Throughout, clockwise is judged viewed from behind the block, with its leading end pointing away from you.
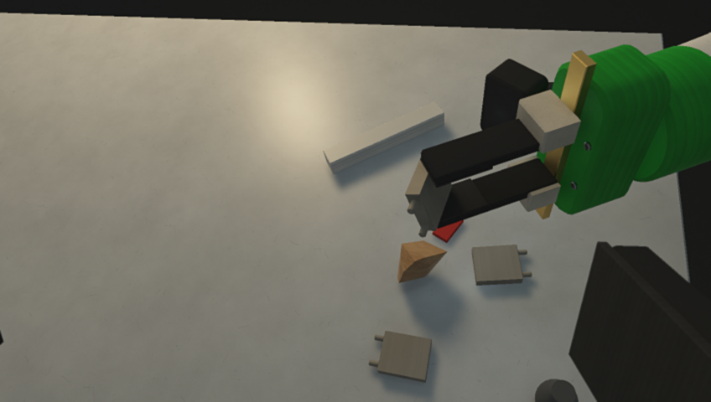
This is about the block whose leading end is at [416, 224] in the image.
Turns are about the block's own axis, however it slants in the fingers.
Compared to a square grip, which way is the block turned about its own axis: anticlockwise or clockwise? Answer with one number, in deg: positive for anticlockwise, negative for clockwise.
-18
